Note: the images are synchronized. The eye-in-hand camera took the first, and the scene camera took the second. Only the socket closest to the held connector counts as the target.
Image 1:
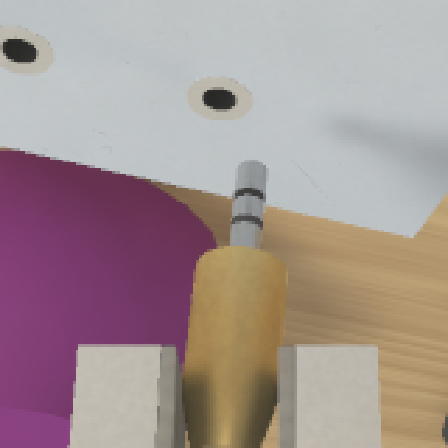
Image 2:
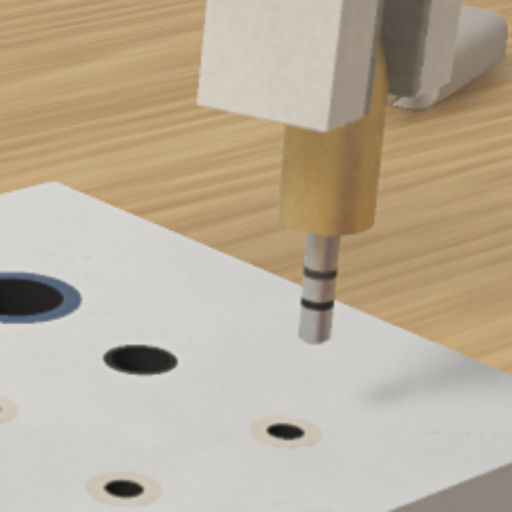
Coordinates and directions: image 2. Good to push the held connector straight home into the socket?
Not yet. Shift the held connector 2 mm left and 4 mm toward the camera. Then push it straight in.
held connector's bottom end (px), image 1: (252, 166)
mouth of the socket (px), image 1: (219, 99)
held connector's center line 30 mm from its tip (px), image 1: (228, 405)
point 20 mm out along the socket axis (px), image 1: (203, 243)
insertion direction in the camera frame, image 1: [0.06, -0.89, 0.45]
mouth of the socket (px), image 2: (285, 431)
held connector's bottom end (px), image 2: (313, 340)
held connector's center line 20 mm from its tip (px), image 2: (330, 164)
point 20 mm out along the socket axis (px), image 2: (301, 259)
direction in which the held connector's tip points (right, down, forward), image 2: [-0.01, 0.91, 0.43]
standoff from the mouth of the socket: 9 mm
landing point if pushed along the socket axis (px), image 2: (306, 417)
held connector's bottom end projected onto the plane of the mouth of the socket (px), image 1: (258, 101)
